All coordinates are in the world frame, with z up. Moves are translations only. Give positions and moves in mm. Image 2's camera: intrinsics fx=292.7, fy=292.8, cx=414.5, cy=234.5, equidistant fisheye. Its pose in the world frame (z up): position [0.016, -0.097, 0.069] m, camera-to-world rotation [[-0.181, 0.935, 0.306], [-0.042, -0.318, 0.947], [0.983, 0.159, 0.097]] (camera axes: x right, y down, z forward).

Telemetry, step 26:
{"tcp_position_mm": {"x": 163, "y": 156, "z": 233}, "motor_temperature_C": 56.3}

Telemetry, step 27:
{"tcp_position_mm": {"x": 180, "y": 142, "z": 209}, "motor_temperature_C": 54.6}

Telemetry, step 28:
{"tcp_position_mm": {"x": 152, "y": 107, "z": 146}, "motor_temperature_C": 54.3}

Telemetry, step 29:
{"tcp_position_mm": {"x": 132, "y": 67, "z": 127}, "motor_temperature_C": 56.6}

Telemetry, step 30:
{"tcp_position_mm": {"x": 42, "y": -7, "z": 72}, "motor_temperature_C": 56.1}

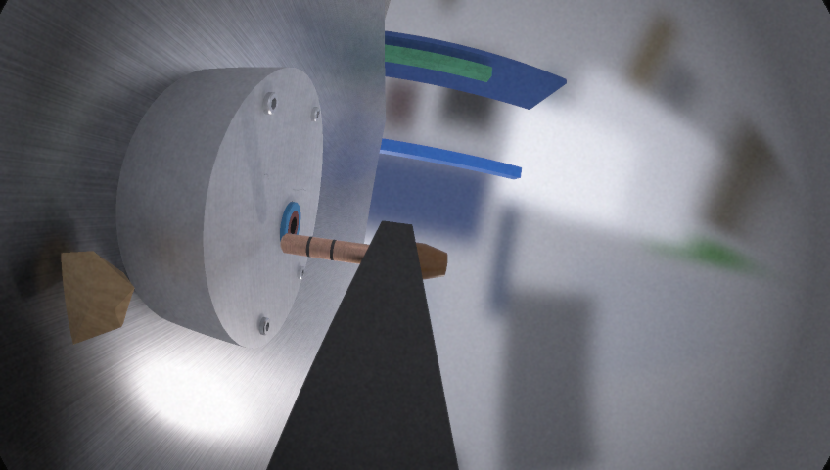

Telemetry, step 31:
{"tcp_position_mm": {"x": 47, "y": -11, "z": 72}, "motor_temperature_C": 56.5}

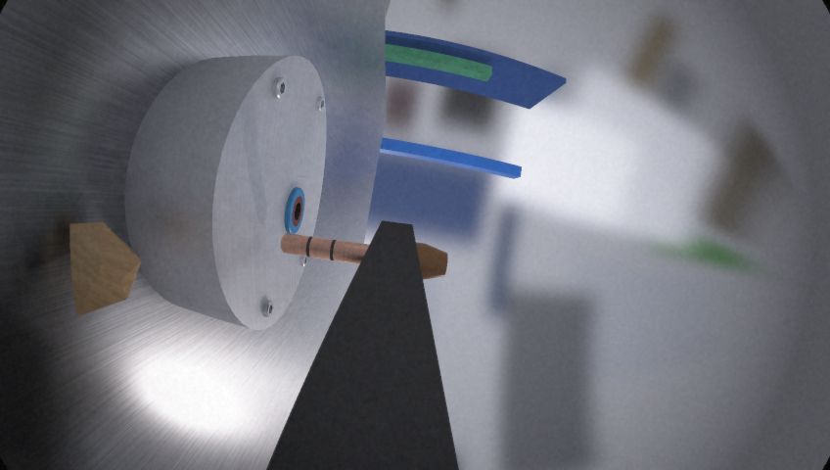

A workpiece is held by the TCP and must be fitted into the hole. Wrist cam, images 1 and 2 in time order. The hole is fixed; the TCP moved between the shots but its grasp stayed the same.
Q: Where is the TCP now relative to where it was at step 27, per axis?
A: {"x": -133, "y": -153, "z": -137}

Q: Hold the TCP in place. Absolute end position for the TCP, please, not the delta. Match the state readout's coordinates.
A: {"x": 47, "y": -11, "z": 72}
